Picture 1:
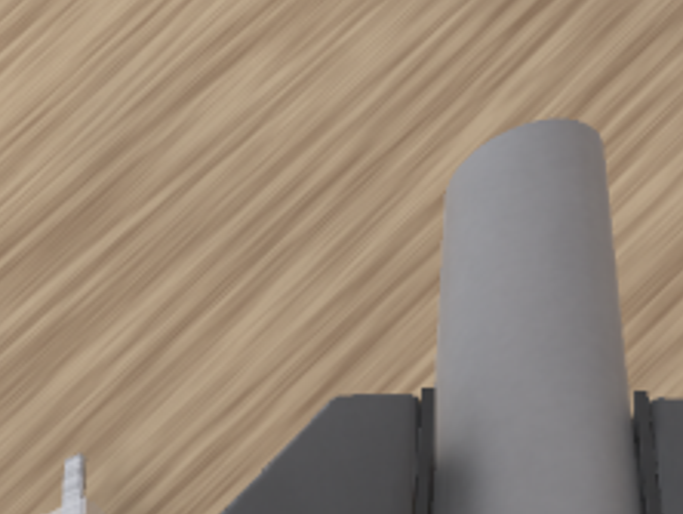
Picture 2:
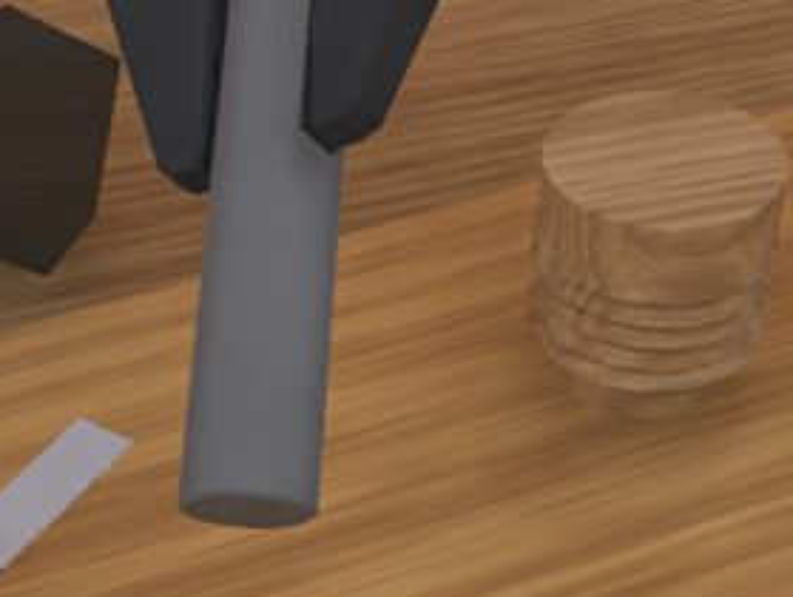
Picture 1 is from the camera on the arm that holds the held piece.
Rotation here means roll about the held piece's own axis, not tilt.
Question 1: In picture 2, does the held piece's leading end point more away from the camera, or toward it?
toward
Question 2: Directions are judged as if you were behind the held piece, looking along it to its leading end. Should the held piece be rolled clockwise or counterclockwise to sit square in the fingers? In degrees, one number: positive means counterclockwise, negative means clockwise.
-32
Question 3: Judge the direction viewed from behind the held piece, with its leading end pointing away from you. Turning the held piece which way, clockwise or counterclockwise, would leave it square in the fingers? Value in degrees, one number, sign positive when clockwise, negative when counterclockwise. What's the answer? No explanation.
32
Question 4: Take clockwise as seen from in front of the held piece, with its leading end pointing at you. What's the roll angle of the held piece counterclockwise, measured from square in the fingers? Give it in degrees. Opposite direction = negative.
-32
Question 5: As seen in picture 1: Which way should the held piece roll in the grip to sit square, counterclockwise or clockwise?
clockwise
